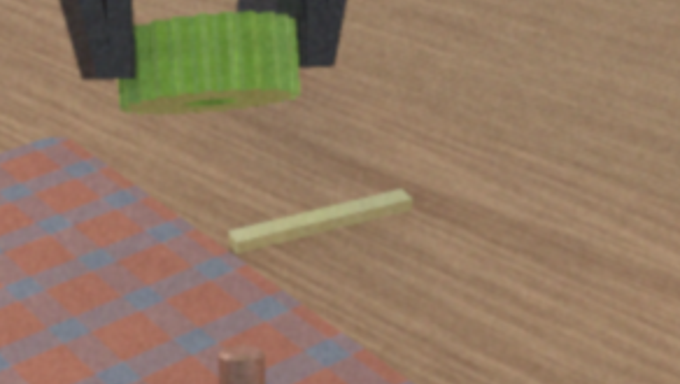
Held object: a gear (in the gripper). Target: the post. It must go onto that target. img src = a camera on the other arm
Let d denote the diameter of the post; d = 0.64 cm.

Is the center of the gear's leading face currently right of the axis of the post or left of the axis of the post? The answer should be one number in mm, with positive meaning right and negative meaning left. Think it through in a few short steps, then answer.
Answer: Leading end at (209, 102), post at (241, 350)
Gap along the axis ≈ 33.7 mm
Pushed straight on, it lands at (220, 347)
Its miss has a component of 20.6 px left
Scale that way ≈ 7.36 px/mm
Offset = 20.6 / 7.36 = 2.8 mm
=> -2.8
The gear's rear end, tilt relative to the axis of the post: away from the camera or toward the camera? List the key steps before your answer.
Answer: If it were straight, the gear would be seen about 87° from end-on
It's seen about 97° from end-on
Its rear end leans 97 - 87 = 10° away from the camera, so its leading end points toward the camera
=> away
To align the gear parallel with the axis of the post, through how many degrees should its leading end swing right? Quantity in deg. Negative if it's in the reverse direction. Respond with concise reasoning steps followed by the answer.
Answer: Leading end at (209, 102)
10 mm back along its center line: (203, 29)
If it were straight, that would be at (206, 28)
The difference has a component of 2.9 px left
At about 7.45 px/mm, that's 2.9 / 7.45 = 0.4 mm
Its rear end leans asin(0.4 / 10) = 2° that way, so its leading end points right
=> -2
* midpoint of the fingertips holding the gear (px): (211, 73)
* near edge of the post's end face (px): (241, 355)
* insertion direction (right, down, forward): [0.05, 0.99, 0.10]
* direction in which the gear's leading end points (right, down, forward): [0.07, 0.99, -0.07]
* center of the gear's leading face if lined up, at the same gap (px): (230, 102)
